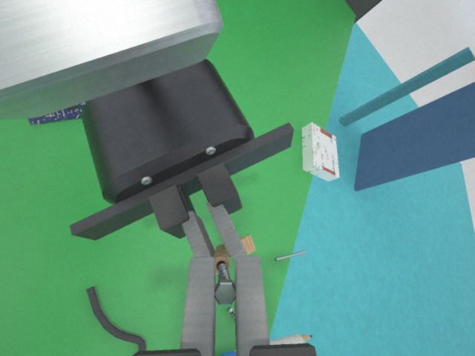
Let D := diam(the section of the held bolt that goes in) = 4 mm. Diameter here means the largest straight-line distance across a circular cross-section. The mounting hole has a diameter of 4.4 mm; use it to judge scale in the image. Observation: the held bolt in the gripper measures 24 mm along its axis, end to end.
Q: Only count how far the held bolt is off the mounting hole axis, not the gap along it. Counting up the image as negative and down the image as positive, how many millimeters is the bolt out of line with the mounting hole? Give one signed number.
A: -1 mm
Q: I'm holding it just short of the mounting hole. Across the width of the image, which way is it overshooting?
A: To the right.
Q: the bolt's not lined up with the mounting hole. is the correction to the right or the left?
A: to the left
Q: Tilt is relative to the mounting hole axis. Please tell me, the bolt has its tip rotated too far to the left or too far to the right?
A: Too far to the left.
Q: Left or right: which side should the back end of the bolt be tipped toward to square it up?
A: Left
